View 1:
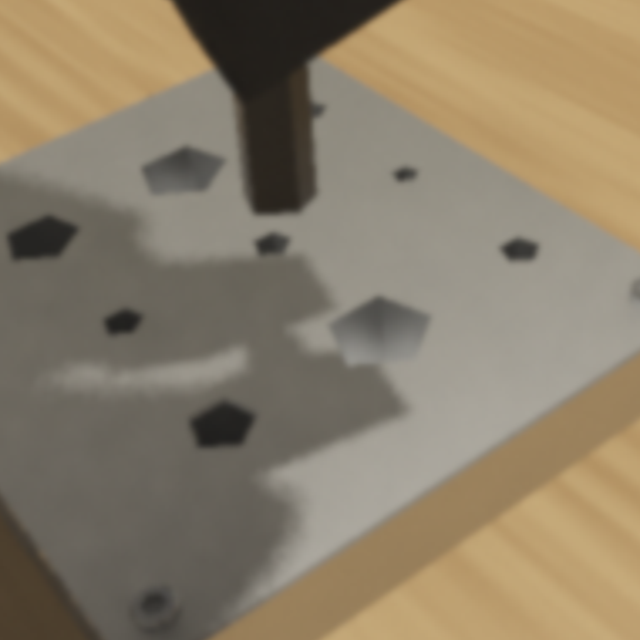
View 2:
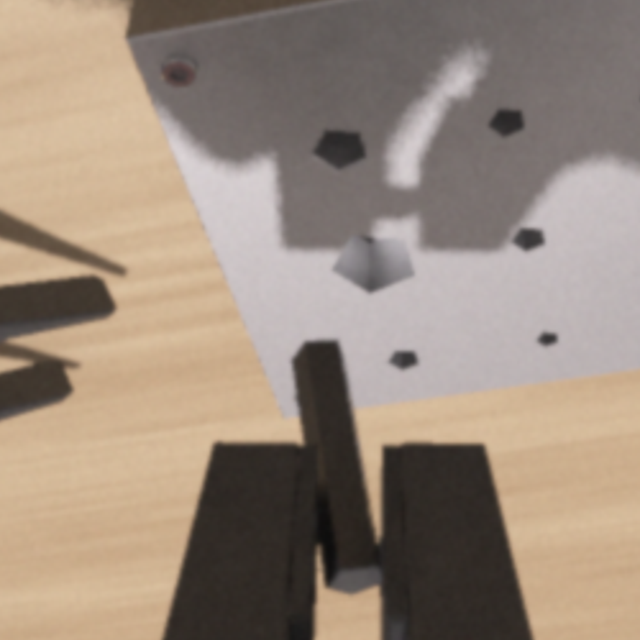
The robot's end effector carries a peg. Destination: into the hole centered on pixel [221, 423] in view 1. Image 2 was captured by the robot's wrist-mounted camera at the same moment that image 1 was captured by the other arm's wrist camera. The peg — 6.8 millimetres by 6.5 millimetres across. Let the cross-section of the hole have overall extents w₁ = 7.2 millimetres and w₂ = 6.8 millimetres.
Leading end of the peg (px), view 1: [279, 201]
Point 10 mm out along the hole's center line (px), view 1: [203, 355]
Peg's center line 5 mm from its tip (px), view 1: [274, 148]
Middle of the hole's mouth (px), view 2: [340, 150]
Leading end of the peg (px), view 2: [318, 352]
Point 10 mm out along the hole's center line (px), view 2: [339, 201]
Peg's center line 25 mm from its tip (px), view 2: [349, 539]
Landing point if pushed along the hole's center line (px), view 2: [323, 205]
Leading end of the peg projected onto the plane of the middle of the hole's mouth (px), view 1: [314, 405]

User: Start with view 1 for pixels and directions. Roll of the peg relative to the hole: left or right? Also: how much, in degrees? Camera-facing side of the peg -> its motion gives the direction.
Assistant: Left, 2°

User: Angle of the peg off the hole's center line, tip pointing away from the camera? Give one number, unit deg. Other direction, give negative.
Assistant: -10

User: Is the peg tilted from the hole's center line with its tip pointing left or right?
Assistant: Left

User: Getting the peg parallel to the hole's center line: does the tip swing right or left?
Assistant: Right

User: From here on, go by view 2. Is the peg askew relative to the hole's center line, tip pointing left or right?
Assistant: Left

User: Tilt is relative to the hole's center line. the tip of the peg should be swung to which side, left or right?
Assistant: right

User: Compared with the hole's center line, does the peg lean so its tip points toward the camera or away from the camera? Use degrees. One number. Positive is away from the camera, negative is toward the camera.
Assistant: -7

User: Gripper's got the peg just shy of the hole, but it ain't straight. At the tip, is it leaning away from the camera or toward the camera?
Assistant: Toward
